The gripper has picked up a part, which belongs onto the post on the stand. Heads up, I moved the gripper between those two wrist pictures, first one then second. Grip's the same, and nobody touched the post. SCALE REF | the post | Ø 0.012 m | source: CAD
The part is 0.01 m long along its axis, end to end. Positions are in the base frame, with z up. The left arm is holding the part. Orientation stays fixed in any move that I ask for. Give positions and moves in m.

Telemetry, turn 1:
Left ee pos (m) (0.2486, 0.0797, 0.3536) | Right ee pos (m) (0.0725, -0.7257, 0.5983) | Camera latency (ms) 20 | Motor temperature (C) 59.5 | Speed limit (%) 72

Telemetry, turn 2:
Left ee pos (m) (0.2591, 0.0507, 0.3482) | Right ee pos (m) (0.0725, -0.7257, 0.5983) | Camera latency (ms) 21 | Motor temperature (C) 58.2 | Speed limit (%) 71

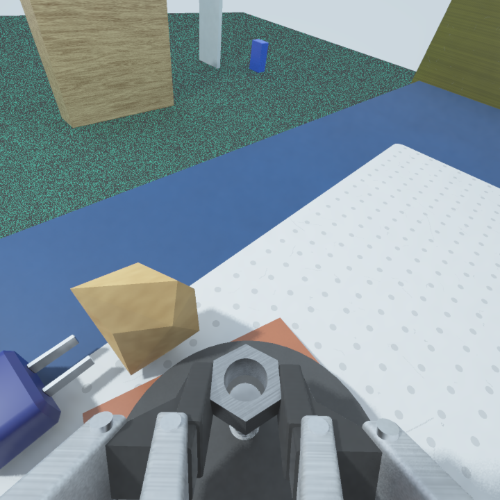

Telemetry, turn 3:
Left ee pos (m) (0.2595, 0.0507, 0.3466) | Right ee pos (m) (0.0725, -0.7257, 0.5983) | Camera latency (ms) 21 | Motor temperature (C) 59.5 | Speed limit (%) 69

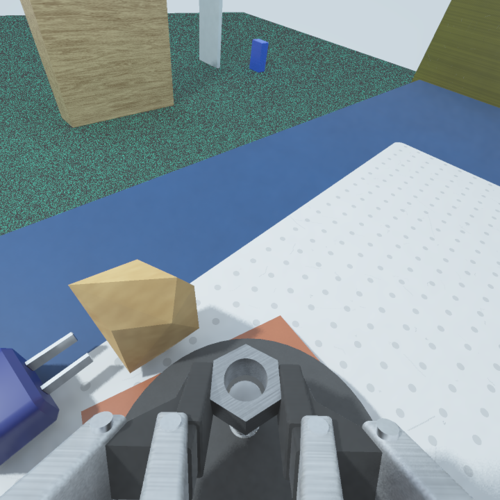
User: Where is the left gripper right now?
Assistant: (0.2595, 0.0507, 0.3466)
